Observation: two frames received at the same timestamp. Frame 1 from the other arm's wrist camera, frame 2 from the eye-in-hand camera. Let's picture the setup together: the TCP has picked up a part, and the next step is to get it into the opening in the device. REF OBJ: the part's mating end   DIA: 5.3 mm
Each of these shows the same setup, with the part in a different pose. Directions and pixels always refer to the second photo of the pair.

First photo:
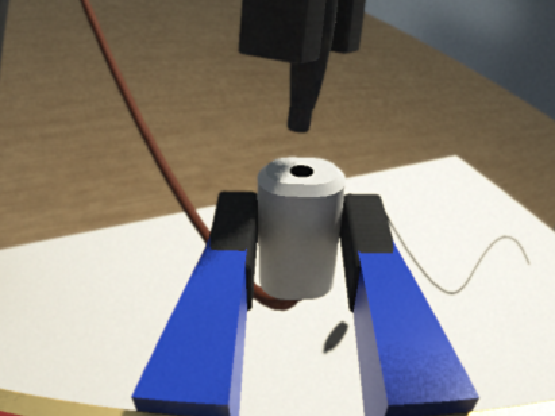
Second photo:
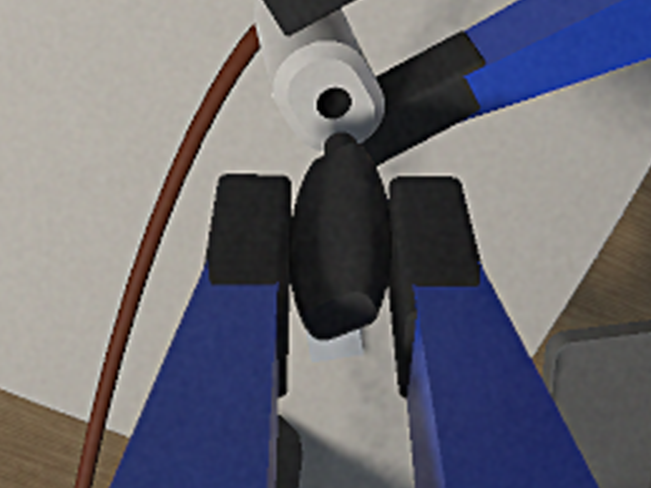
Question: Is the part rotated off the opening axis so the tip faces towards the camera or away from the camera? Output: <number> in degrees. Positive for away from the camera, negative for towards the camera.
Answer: 5
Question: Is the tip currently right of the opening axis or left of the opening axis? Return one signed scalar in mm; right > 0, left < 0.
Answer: -1.2
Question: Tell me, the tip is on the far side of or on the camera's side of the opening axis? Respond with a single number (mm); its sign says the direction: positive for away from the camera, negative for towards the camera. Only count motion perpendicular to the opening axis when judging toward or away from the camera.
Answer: 1.5
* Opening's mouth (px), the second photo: [334, 103]
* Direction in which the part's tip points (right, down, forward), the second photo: [0.00, -0.50, 0.86]

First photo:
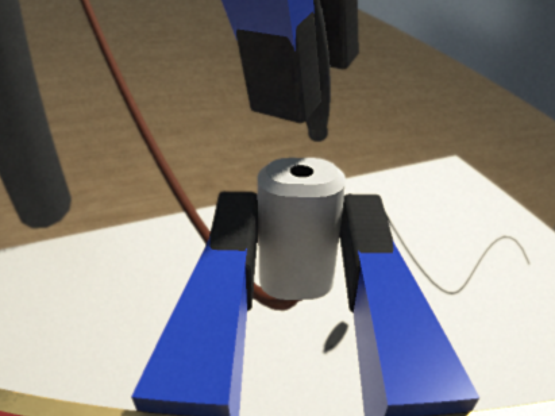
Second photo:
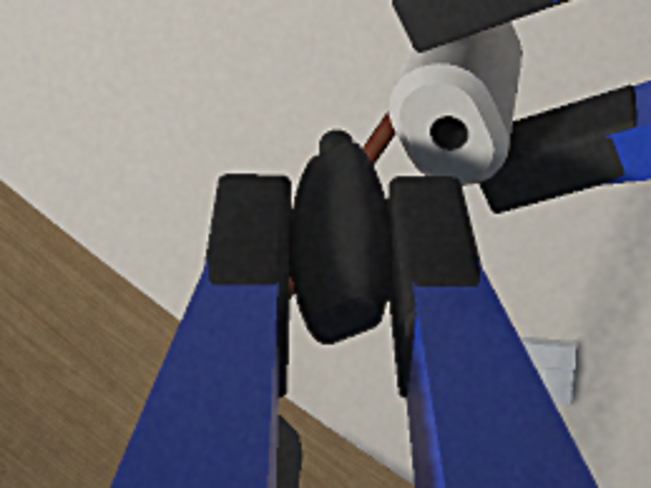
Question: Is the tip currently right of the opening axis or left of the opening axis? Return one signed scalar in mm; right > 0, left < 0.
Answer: -15.3
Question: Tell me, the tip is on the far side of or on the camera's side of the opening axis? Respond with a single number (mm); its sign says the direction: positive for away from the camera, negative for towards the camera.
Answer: 8.3
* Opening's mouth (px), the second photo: [449, 133]
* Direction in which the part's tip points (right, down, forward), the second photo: [-0.03, -0.53, 0.85]

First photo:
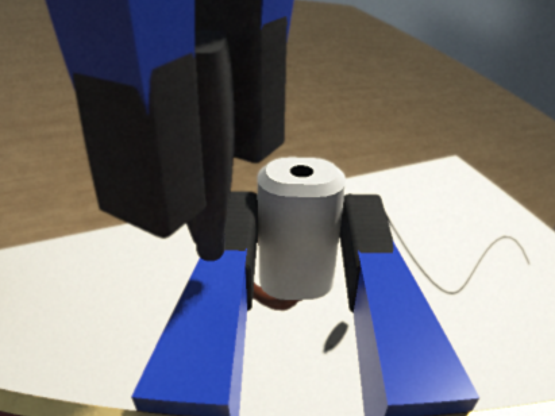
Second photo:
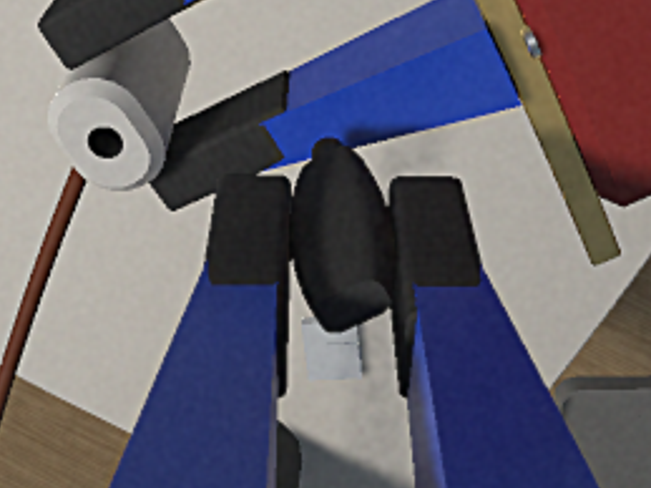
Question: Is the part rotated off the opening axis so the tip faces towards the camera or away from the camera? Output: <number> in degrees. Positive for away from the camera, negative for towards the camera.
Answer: 5
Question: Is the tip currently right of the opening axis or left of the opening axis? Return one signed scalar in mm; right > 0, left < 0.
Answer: 34.2
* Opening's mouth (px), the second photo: [105, 142]
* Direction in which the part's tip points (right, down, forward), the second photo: [-0.08, -0.45, 0.89]

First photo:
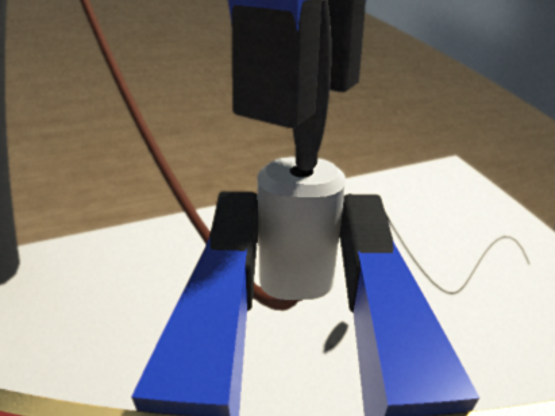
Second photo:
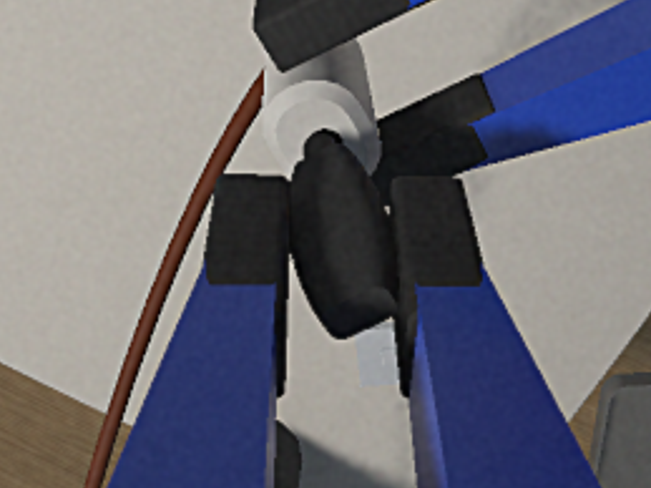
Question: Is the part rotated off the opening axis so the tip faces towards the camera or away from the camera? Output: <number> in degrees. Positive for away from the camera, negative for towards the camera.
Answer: 1
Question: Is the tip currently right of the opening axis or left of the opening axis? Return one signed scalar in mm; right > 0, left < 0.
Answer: -0.9
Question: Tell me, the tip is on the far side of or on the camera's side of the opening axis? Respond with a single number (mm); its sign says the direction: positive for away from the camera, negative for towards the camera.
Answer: -0.7
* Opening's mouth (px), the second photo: [324, 145]
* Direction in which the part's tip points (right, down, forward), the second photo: [-0.14, -0.49, 0.86]

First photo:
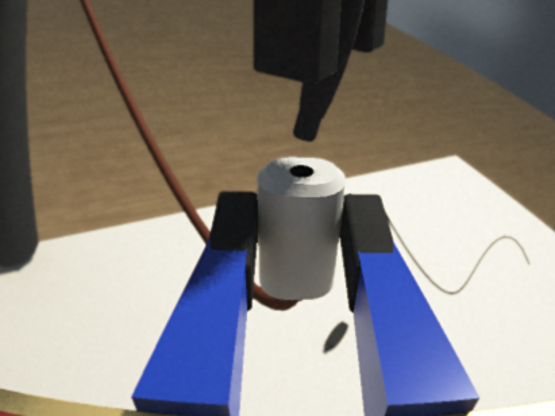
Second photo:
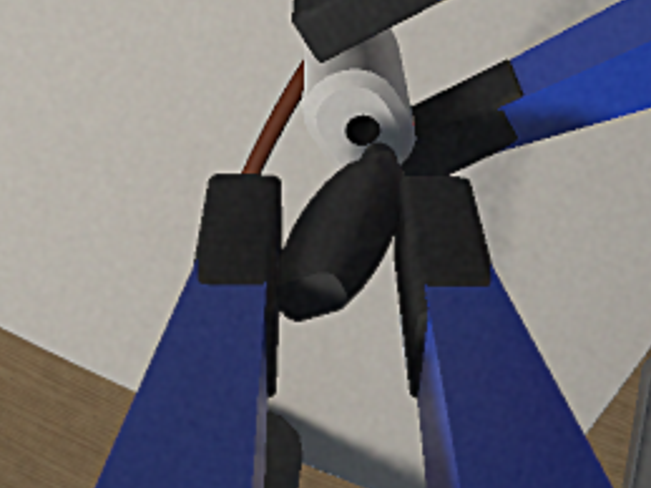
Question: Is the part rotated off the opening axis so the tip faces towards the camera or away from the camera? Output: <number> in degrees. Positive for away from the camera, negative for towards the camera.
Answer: 9
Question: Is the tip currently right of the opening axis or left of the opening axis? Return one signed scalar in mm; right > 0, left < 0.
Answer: 2.4
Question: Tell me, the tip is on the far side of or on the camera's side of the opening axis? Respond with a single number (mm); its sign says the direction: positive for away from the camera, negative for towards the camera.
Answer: -1.0
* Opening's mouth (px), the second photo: [362, 130]
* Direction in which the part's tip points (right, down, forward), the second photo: [0.23, -0.40, 0.88]
